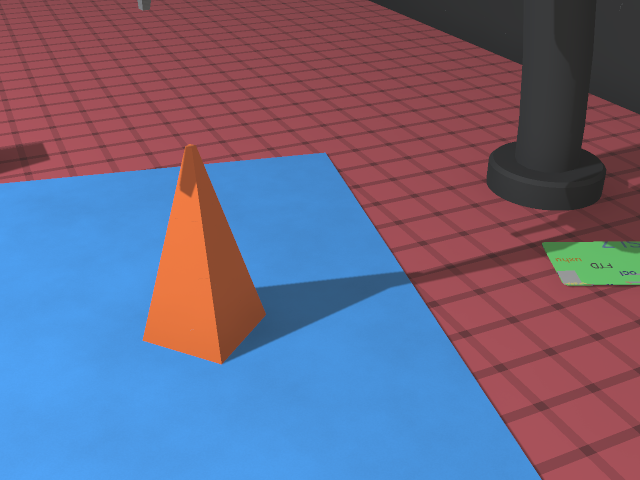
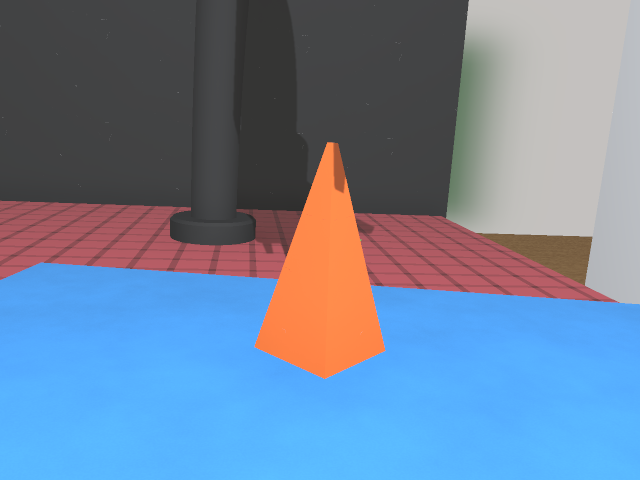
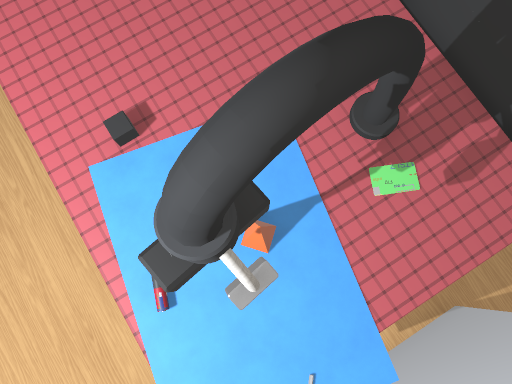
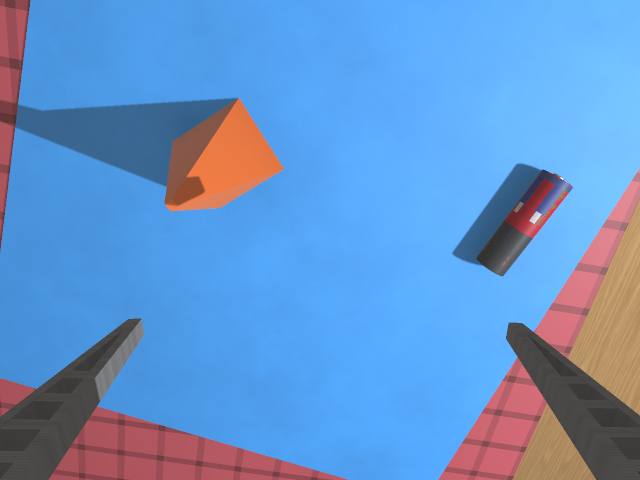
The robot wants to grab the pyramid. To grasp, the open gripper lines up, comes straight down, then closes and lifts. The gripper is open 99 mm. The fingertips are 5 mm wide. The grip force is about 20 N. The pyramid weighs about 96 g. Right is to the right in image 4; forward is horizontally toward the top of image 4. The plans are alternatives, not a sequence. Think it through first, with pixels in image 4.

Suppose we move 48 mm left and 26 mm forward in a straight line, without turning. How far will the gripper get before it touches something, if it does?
Path of the gripper's tip: [324, 328] to [133, 236]
Height above the table: 178 mm to 178 mm
Nothing is in the way.
Answer: All the way

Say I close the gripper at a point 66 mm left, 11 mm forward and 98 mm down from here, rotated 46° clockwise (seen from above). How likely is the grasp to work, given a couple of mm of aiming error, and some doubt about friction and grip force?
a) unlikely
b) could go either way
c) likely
Open fingertips: [99, 115] and [260, 262]
Their height above the table: 80 mm
Way in: clear.
The fingers overlap it by 27 mm from their tips.
Width at the pads: 18 mm
Once gripped, the pads press on it about 15° from head-on.
Weight: about 96 g
Center of mass: [218, 164], 6 mm horizontally from the middle of where it's gripped
The pads can hold that.
Answer: c

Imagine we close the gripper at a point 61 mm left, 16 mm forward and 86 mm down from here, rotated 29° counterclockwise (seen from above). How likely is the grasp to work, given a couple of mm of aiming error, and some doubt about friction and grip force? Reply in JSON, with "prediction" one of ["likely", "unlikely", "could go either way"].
Open fingertips: [99, 240] and [283, 136]
Their height above the table: 92 mm
Way in: clear.
The fingers overlap it by 20 mm from their tips.
Width at the pads: 12 mm
Once gripped, the pads press on it about 10° from head-on.
Weight: about 96 g
Center of mass: [218, 164], 0 mm horizontally from the middle of where it's gripped
The pads can hold that.
Answer: {"prediction": "likely"}
